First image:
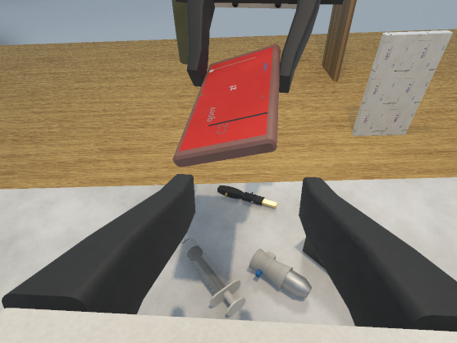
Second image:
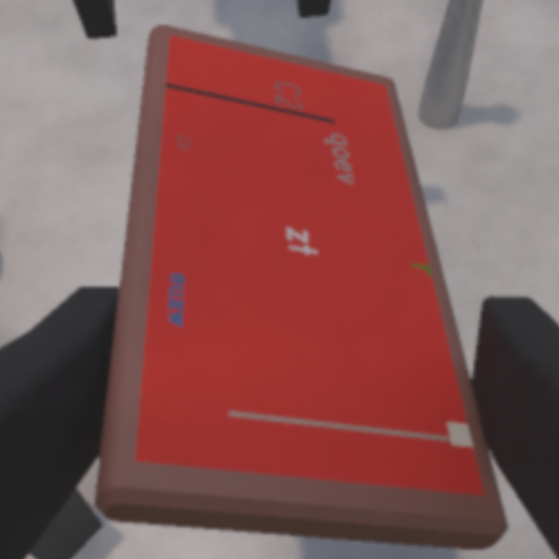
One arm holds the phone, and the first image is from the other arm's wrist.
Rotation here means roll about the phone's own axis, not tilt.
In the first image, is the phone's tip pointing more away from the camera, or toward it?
Toward

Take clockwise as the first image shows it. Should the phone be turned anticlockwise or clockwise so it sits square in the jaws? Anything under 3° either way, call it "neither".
Clockwise
